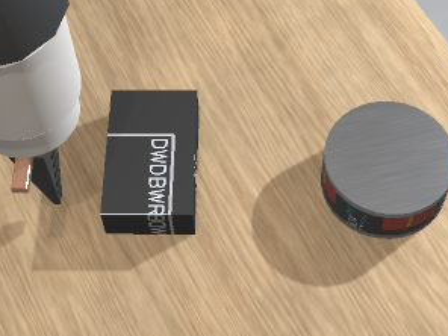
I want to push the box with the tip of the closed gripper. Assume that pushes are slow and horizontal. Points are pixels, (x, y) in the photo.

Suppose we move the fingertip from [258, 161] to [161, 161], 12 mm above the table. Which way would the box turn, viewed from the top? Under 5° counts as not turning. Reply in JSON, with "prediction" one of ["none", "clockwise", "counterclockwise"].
{"prediction": "none"}
